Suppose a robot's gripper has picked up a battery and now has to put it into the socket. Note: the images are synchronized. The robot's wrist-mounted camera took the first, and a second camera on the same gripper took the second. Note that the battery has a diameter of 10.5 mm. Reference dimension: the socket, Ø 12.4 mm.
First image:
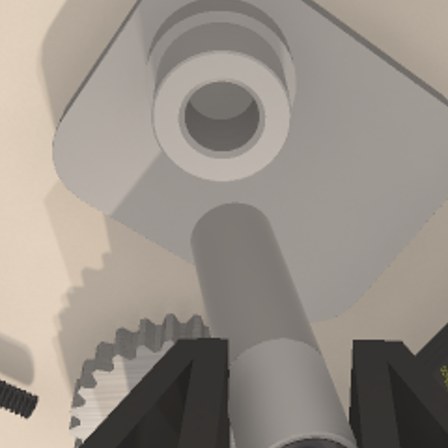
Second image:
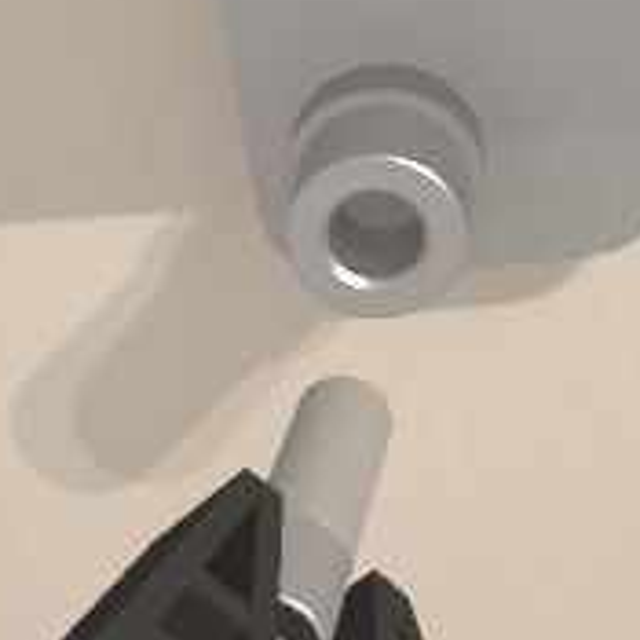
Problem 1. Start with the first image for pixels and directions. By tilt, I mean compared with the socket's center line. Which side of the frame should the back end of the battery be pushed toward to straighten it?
Left
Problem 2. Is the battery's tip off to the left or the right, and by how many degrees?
The left, 7°
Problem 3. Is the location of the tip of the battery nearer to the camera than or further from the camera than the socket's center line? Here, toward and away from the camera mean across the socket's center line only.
nearer
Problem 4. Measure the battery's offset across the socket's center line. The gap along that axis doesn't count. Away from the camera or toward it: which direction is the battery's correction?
Away from the camera.
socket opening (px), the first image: (222, 119)
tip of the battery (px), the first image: (231, 238)
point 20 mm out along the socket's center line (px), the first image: (224, 169)
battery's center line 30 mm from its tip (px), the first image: (276, 383)
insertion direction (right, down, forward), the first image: [-0.09, -0.46, 0.88]
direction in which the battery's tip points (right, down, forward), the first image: [-0.21, -0.46, 0.86]
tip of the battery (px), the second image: (344, 418)
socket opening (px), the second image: (375, 240)
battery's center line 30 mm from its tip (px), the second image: (295, 563)
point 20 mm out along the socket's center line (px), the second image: (365, 316)
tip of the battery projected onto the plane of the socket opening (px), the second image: (368, 239)
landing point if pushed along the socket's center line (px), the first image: (225, 115)
